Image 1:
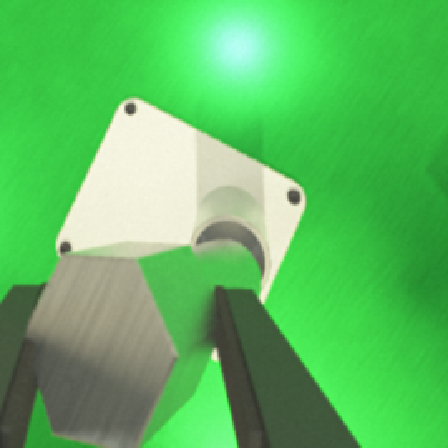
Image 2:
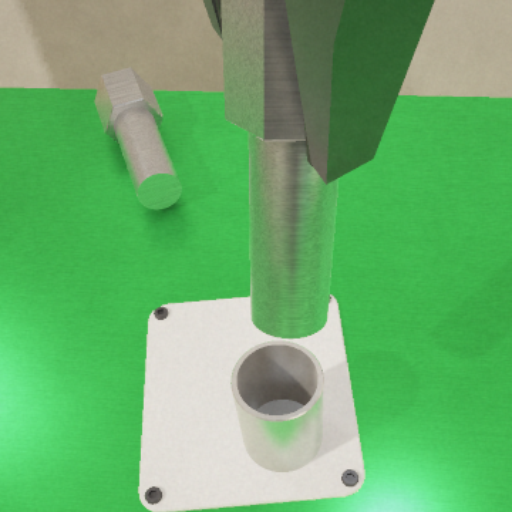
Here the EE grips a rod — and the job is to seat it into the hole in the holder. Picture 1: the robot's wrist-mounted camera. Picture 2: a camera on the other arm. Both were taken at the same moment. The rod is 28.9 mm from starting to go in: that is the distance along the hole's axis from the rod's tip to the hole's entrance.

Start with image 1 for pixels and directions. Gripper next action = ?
Swing the rod's rear end 16 degrees right and 12 degrees farther from the camera, pivoting on its tip. Move the rod 5.3 mm farther from the camera. Then push it straight in.
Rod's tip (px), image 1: (226, 277)
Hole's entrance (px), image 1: (229, 259)
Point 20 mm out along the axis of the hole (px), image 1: (227, 284)
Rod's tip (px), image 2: (289, 315)
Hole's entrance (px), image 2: (277, 378)
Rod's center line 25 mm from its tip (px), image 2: (292, 230)
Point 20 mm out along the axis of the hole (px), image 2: (273, 342)
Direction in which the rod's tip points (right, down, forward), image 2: [-0.01, 0.80, 0.60]
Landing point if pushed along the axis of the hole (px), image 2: (292, 370)
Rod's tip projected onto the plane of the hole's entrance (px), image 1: (228, 242)
